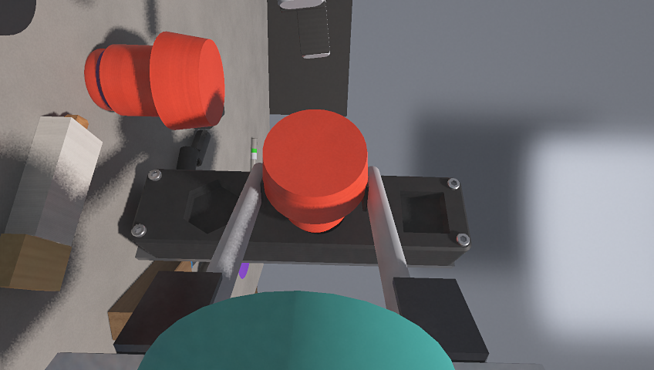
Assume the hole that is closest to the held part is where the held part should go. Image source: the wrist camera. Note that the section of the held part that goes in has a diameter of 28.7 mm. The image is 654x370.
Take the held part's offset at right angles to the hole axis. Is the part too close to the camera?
Yes.
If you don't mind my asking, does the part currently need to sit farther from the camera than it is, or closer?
farther
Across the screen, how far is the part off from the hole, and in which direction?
1.6 mm to the left
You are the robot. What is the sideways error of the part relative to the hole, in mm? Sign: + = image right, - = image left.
-1.6 mm
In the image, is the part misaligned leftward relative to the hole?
Yes
